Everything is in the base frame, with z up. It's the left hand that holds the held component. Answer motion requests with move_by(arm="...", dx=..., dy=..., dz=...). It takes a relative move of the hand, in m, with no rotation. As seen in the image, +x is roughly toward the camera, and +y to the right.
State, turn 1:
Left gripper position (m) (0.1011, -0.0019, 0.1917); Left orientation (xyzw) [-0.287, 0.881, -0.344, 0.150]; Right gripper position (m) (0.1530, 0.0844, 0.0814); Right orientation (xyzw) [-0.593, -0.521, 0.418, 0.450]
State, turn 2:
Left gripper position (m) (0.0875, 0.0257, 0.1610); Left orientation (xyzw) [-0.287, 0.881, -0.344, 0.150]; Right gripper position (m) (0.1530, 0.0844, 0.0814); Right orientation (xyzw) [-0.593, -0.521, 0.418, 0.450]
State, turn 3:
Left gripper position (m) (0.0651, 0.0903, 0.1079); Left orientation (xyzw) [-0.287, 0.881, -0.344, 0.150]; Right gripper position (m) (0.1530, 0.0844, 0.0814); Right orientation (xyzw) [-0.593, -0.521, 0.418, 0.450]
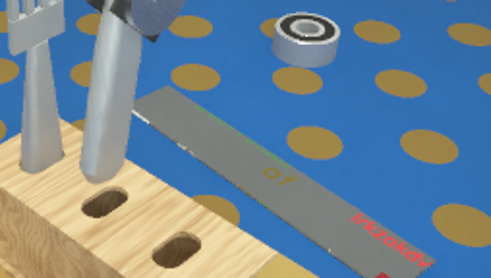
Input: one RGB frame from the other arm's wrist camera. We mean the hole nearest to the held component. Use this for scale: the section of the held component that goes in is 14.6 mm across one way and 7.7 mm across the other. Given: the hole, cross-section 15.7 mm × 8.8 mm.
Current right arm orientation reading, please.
[-0.593, -0.521, 0.418, 0.450]
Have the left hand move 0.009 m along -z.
move_by(arm="left", dx=0.0000, dy=0.0000, dz=-0.0090)
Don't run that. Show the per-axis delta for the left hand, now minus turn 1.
(-0.0360, 0.0922, -0.0838)
